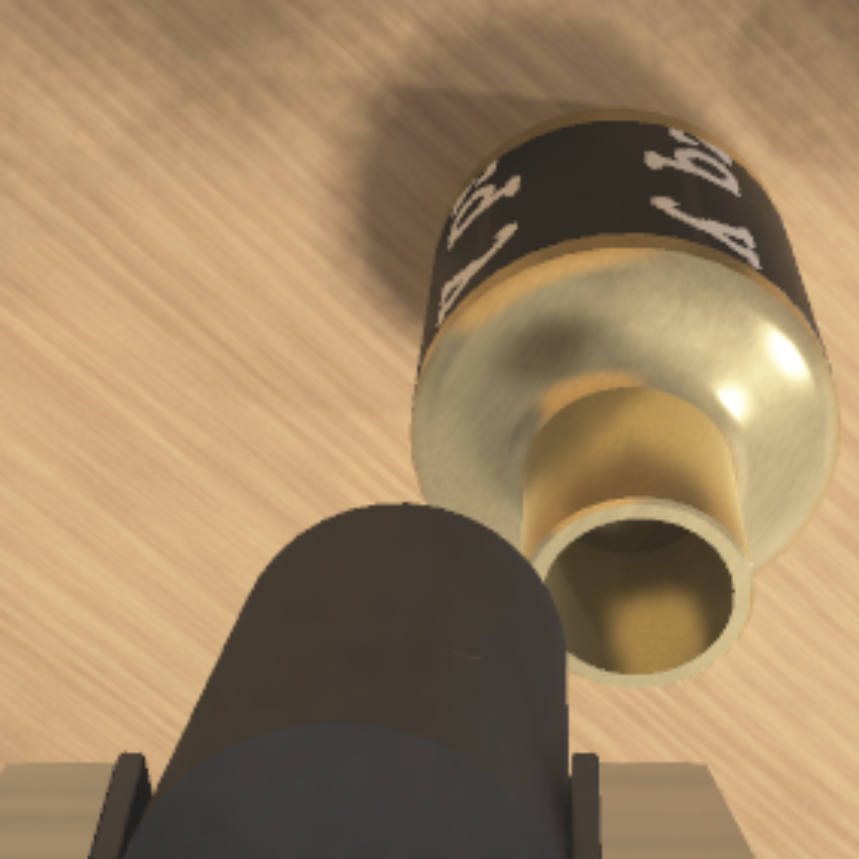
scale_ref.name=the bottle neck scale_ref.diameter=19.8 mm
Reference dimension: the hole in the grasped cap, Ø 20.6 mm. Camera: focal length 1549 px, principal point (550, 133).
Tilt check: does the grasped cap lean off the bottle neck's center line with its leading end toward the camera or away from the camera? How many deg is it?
away, 16°
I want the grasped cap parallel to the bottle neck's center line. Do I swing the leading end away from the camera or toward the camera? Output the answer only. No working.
toward
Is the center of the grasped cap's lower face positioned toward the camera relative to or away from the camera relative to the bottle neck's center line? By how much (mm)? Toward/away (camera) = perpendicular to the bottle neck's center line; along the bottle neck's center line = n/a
toward, 10.0 mm
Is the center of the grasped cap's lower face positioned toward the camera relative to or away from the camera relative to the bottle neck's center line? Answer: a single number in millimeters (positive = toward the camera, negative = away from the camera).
10.0
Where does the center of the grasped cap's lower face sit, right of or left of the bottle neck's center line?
left
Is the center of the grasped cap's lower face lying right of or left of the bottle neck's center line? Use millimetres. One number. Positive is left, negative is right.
18.0
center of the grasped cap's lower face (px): (401, 661)
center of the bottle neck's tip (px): (638, 598)
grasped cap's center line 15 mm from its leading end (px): (376, 774)
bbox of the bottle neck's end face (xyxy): [521, 500, 755, 691]
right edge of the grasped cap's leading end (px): (567, 664)
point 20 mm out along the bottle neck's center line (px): (652, 779)
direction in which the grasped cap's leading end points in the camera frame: [0.00, -0.11, 0.99]
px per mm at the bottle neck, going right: 11.9
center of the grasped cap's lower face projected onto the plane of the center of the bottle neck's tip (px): (422, 495)
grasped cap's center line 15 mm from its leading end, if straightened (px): (379, 832)
